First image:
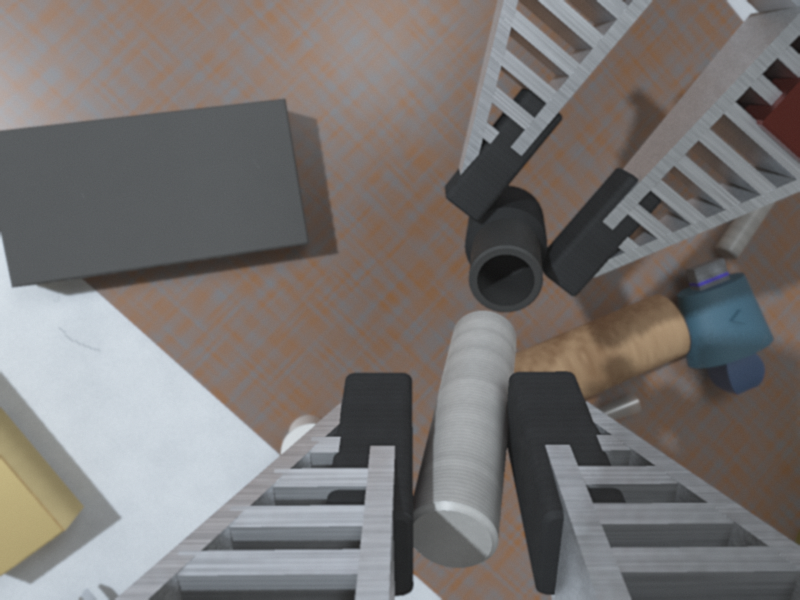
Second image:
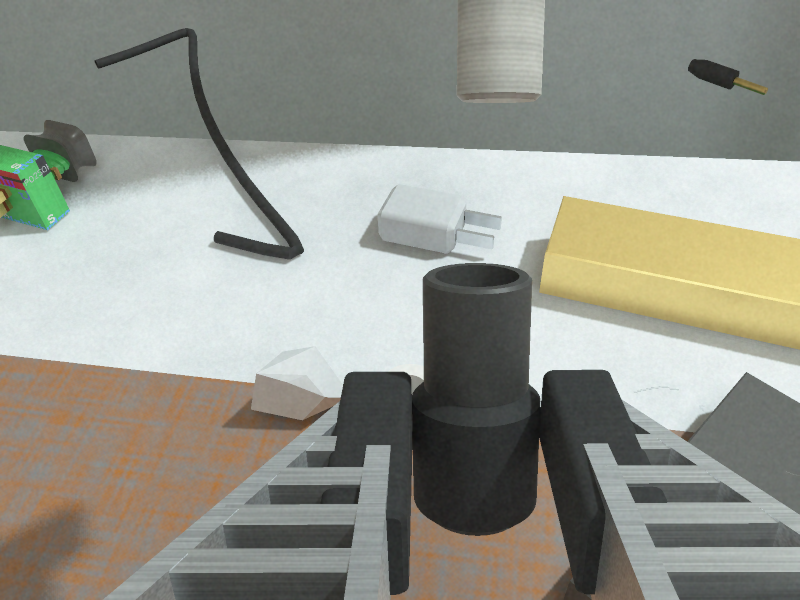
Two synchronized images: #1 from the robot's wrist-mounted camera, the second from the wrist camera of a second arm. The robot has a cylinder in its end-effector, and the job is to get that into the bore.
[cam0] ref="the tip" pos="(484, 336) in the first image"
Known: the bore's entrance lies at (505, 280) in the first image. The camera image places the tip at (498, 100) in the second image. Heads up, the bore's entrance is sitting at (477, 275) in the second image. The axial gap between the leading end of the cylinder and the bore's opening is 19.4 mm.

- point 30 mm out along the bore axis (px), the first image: (505, 376)
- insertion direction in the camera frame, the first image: [0.12, -0.44, 0.89]
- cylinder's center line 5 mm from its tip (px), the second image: (499, 53)
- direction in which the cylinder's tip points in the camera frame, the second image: [0.00, 0.98, 0.22]
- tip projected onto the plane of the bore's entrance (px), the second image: (495, 271)
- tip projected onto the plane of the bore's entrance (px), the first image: (488, 280)

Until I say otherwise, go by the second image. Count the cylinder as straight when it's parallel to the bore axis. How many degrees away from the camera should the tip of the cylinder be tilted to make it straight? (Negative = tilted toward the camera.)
4°

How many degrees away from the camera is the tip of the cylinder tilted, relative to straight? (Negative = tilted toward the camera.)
-4°

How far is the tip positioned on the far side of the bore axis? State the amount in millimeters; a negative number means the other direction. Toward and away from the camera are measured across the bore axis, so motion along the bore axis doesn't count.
+2

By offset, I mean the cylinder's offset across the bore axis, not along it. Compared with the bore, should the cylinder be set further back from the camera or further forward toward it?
Further forward
